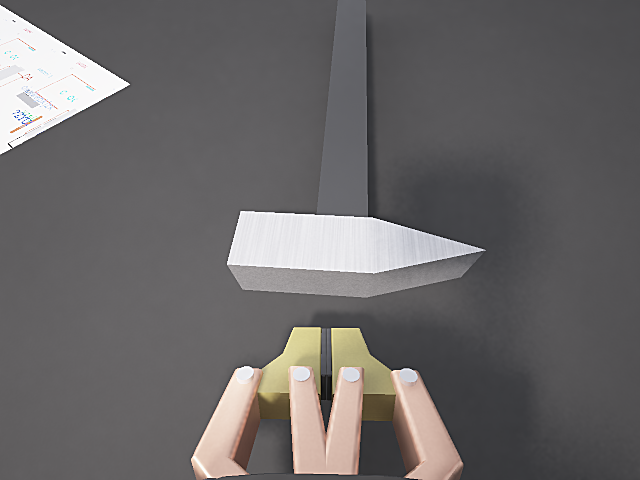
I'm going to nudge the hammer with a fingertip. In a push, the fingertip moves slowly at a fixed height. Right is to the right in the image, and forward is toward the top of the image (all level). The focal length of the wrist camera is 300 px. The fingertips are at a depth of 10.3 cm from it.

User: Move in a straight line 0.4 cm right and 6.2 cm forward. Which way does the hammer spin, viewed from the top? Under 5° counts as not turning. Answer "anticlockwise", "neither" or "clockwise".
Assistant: neither

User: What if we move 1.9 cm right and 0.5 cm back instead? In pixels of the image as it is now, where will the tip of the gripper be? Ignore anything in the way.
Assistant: (384, 356)

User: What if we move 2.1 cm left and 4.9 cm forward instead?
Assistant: (275, 223)

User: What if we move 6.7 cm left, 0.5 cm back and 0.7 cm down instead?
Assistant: (138, 359)
